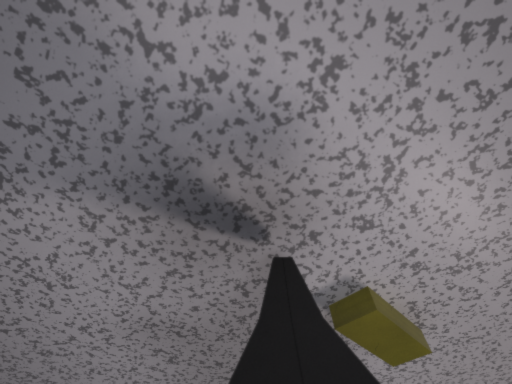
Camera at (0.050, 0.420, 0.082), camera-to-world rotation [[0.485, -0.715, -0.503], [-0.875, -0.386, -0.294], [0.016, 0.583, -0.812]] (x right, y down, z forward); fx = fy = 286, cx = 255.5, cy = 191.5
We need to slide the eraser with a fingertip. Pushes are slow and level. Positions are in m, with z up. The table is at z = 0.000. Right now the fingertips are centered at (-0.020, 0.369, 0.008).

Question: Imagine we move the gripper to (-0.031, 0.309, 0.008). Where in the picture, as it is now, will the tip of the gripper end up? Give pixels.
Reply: (377, 316)

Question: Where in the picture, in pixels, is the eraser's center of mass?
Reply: (381, 329)

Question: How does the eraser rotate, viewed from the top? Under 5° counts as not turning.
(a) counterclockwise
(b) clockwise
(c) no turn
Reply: b

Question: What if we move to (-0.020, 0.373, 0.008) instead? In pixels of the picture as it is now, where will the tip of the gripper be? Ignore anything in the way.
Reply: (271, 257)

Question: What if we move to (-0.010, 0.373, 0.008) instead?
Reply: (286, 242)

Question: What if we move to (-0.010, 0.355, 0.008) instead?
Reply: (327, 256)
